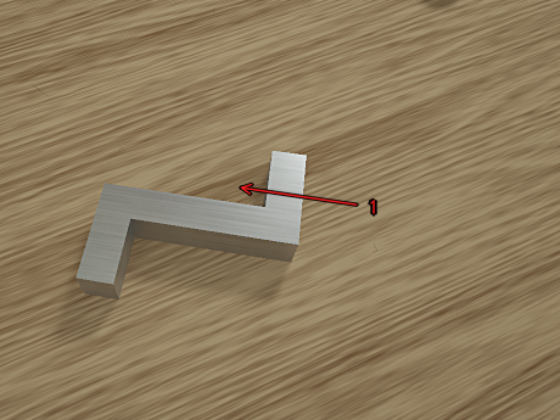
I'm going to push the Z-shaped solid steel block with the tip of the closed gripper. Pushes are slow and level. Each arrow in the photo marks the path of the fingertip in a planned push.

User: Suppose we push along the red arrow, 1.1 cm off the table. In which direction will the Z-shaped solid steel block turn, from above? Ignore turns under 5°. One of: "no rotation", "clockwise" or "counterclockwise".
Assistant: counterclockwise

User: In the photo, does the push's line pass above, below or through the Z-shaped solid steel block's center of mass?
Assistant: Above it

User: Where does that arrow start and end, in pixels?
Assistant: From [356, 204] to [241, 187]
